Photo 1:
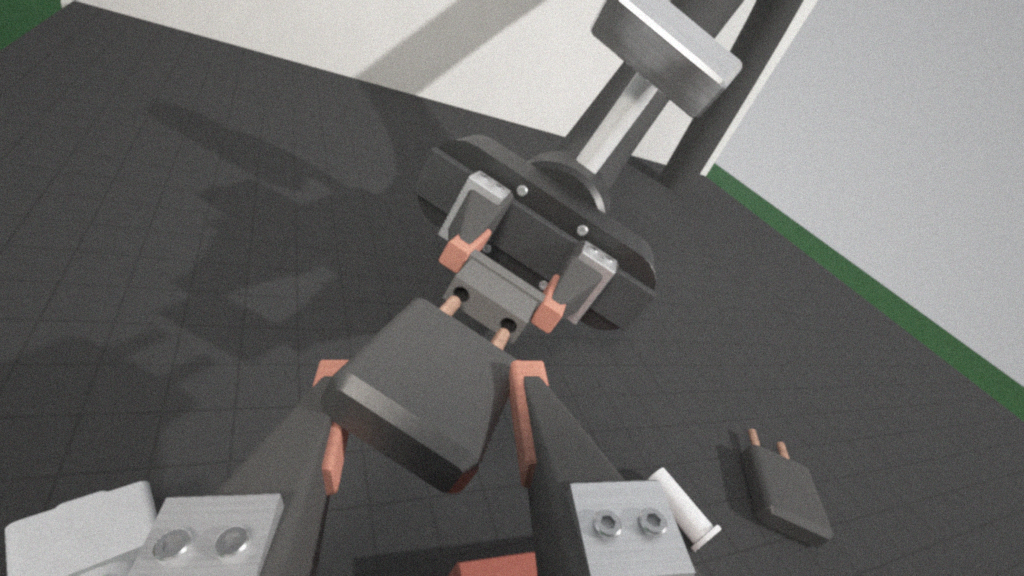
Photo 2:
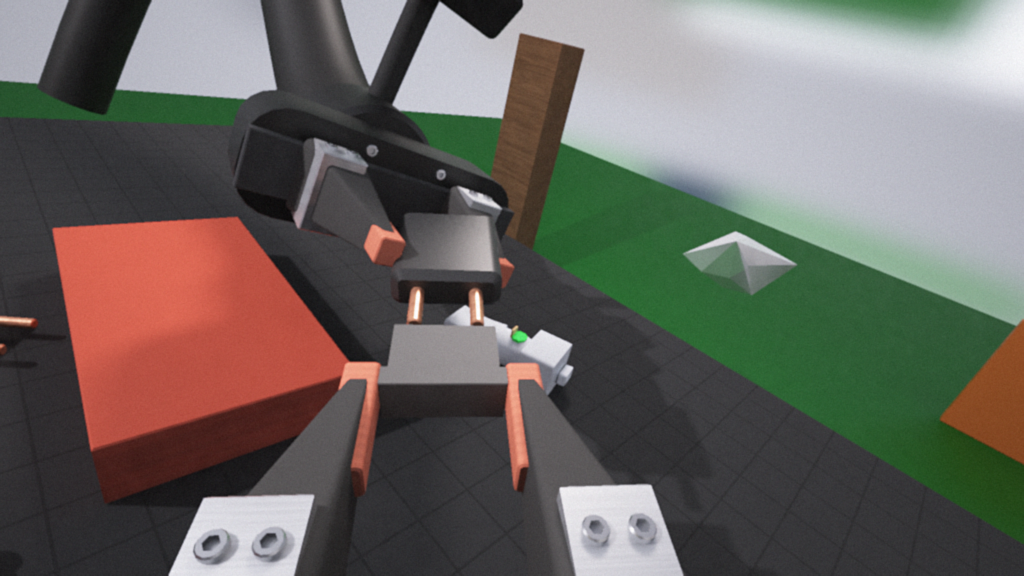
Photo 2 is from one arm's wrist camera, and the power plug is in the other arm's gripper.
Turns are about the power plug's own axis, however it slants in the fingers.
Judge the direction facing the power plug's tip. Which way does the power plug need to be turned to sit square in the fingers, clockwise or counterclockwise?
clockwise
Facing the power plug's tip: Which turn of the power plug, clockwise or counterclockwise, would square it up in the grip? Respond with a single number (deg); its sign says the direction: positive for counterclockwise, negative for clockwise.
-25.7
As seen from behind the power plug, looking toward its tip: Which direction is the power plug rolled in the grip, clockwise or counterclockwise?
clockwise
